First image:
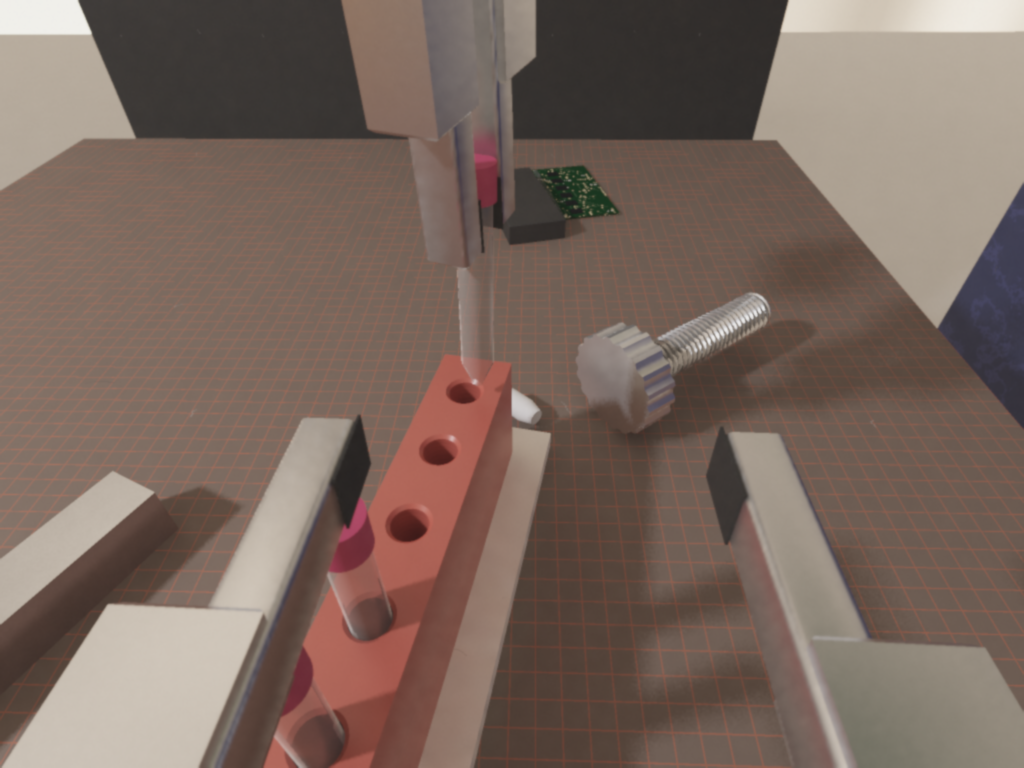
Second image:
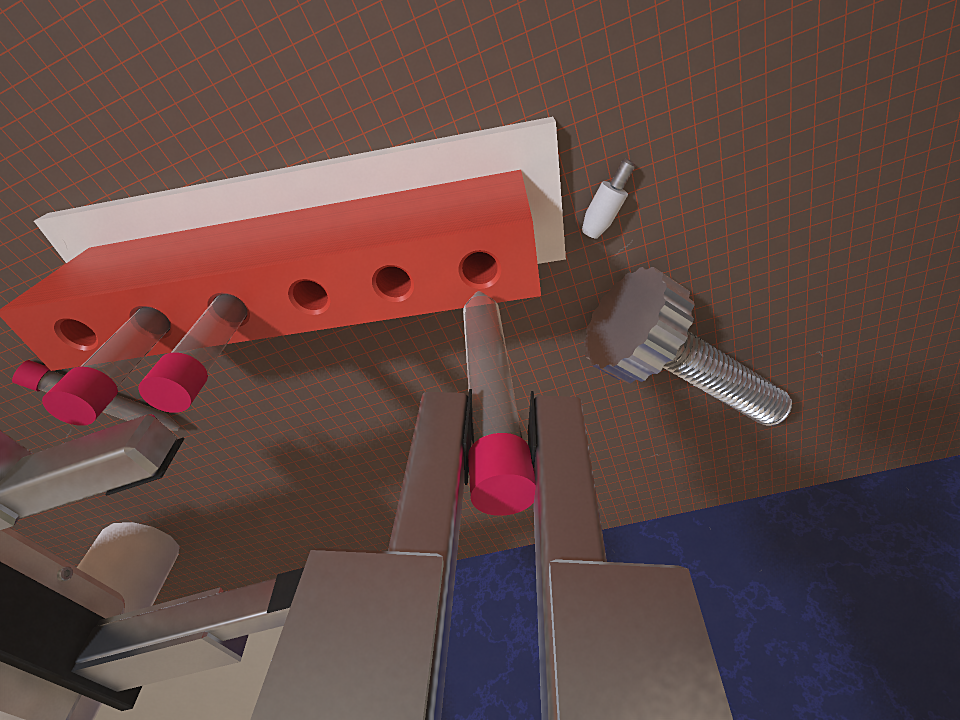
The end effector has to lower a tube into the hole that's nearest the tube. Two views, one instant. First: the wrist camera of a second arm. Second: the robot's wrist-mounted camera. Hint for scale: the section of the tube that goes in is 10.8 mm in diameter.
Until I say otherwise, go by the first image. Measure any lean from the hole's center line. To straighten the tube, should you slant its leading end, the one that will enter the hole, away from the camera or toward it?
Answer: away
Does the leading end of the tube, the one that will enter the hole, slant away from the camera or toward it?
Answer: toward
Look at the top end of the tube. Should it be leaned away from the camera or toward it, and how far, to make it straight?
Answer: Toward the camera, 3 degrees
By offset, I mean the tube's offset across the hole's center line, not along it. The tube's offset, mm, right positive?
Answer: 5 mm
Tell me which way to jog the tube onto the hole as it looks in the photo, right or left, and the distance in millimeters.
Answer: Left, 5 millimeters
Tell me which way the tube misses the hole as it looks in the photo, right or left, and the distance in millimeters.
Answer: Right, 5 millimeters
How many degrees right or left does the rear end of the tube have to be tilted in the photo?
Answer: 2° left.
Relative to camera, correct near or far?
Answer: Far
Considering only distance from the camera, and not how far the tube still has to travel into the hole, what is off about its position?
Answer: It is too close to the camera
